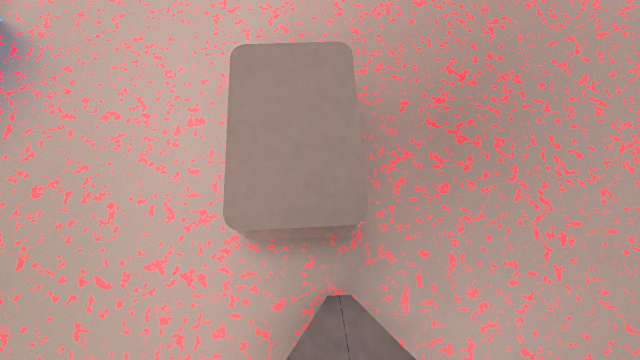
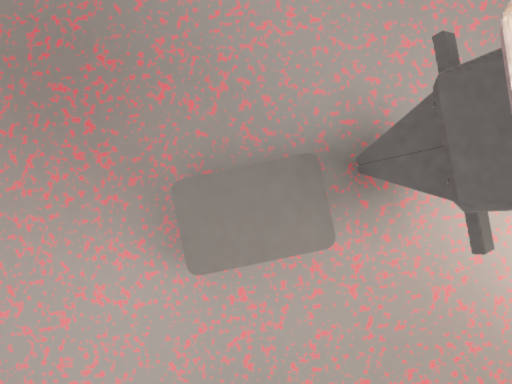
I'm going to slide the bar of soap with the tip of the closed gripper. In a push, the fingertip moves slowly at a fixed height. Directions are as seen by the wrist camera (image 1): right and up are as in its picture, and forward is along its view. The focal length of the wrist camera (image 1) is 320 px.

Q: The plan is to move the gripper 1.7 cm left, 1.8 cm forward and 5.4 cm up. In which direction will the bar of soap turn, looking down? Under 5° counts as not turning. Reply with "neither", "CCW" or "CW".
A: neither
